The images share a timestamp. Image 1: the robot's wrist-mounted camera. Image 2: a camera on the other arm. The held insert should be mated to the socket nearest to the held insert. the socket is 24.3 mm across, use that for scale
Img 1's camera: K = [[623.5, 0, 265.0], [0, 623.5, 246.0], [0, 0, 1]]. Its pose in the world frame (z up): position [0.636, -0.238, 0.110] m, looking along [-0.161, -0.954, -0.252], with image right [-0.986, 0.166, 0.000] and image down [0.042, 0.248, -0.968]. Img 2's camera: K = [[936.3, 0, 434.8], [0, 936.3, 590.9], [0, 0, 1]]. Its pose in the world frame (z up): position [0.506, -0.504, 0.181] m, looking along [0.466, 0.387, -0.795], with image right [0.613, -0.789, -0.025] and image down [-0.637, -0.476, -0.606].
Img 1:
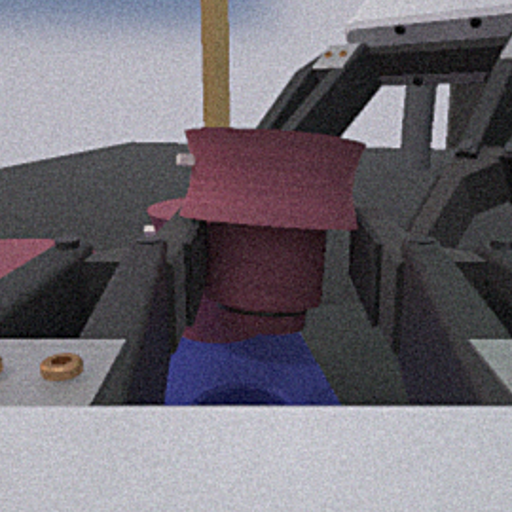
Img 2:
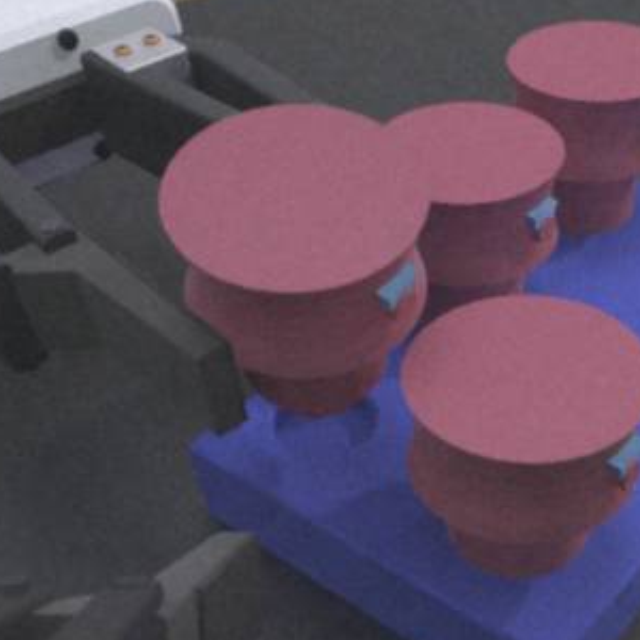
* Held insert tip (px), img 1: [260, 324]
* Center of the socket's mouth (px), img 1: [242, 407]
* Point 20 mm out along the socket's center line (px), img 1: [241, 332]
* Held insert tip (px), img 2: [317, 377]
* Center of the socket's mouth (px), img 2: [323, 417]
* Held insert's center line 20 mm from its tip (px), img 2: [309, 308]
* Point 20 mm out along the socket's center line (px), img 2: [312, 348]
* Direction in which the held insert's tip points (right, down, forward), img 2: [-0.03, 0.46, 0.89]
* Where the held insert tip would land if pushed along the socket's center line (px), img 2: [327, 443]
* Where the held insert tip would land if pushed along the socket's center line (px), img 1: [260, 392]
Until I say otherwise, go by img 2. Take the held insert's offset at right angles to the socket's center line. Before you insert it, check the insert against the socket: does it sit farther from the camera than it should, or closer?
Closer
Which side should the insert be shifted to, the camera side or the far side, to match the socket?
The far side, 8.8 mm.
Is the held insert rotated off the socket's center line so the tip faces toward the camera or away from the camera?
Away
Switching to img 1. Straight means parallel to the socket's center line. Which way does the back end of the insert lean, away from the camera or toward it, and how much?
Away from the camera, 9.6 degrees.
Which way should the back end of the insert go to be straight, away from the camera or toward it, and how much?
Toward the camera, 9.6 degrees.
